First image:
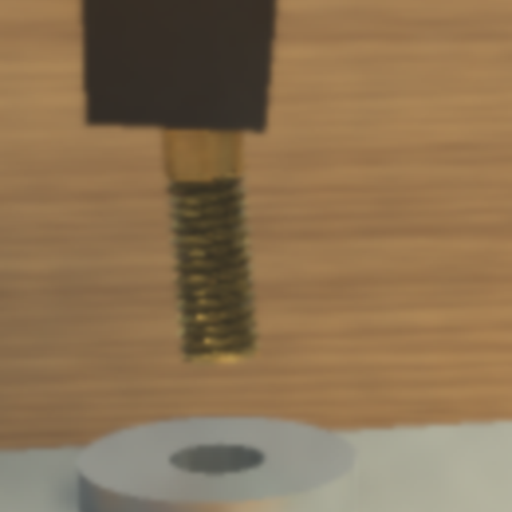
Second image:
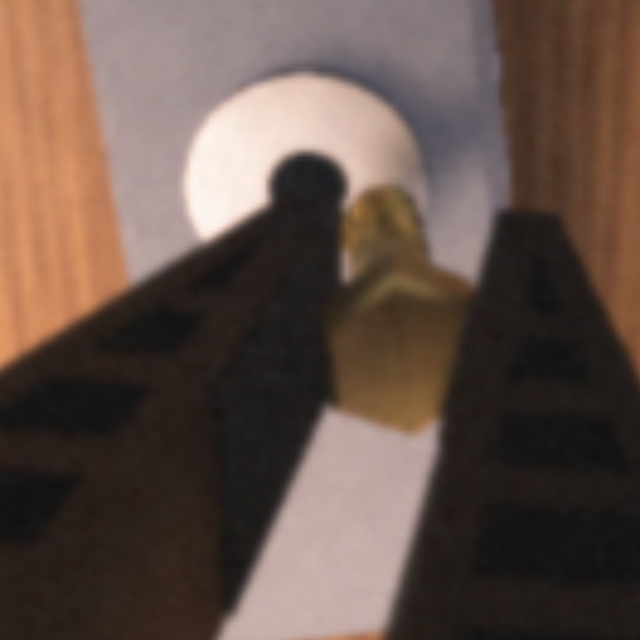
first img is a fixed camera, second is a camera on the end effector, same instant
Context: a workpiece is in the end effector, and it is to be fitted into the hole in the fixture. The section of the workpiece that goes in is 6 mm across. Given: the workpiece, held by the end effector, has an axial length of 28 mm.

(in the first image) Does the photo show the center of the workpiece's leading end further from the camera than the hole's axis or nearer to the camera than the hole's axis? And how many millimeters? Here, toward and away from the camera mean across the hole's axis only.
further, 6.7 mm
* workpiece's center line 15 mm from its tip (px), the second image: (393, 283)
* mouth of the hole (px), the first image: (217, 458)
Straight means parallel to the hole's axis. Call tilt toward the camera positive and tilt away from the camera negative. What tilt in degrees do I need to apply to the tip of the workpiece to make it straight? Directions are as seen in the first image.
-7°
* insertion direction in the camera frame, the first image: [-0.03, 0.95, 0.30]
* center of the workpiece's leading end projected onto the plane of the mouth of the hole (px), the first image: (222, 430)
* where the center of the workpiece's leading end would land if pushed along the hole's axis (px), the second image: (388, 193)
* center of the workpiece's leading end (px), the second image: (383, 217)
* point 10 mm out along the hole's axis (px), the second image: (290, 232)
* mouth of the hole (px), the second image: (308, 188)
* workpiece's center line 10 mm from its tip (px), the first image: (209, 220)
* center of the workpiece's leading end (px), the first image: (220, 356)
